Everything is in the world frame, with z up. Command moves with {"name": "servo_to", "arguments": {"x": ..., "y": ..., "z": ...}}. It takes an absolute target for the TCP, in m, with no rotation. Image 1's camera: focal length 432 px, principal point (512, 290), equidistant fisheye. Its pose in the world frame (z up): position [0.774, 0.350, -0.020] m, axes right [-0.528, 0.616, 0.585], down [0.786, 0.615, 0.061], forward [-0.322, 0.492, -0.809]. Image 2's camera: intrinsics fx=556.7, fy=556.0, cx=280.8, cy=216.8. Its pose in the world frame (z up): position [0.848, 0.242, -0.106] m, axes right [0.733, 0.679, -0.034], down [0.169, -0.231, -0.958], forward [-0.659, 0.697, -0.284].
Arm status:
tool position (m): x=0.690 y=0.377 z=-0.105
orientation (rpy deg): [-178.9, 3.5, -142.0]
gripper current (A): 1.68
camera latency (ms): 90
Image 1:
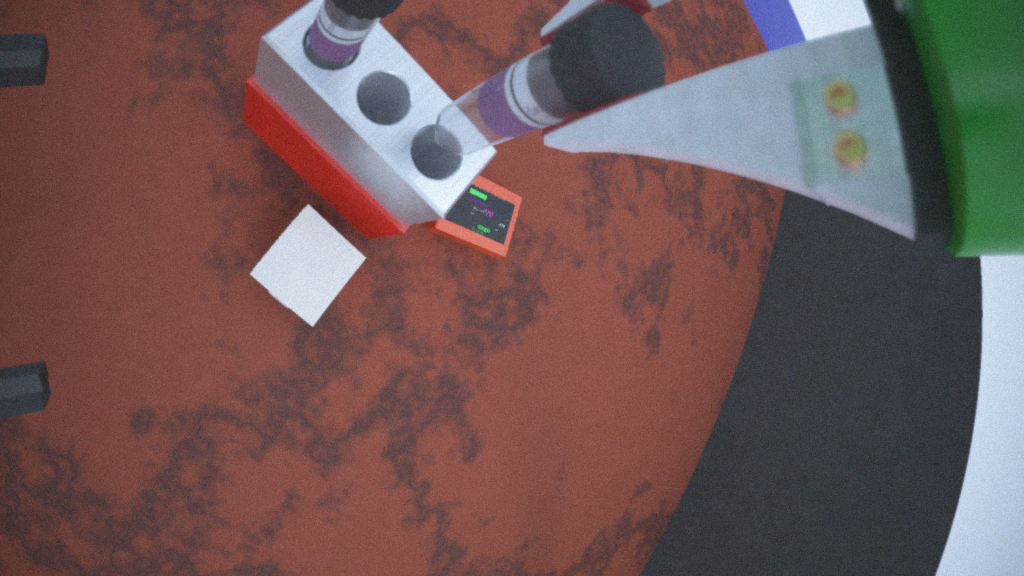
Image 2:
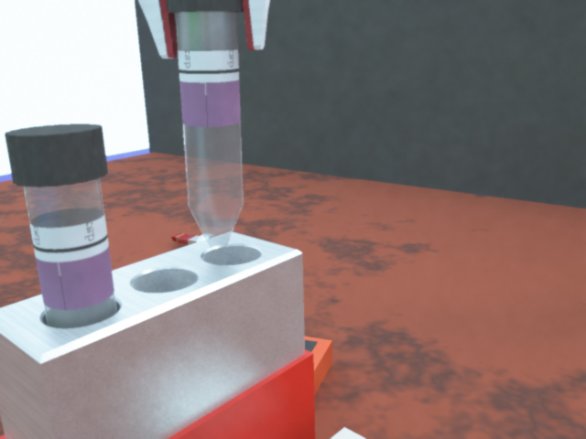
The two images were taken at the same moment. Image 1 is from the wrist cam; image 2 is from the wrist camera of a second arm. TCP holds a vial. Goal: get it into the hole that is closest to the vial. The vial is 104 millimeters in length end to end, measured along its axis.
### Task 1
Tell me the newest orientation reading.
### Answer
[-178.9, 3.5, -142.0]
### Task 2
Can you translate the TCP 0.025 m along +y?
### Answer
{"name": "servo_to", "arguments": {"x": 0.690, "y": 0.402, "z": -0.105}}
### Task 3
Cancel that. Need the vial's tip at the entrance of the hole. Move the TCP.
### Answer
{"name": "servo_to", "arguments": {"x": 0.695, "y": 0.380, "z": -0.106}}
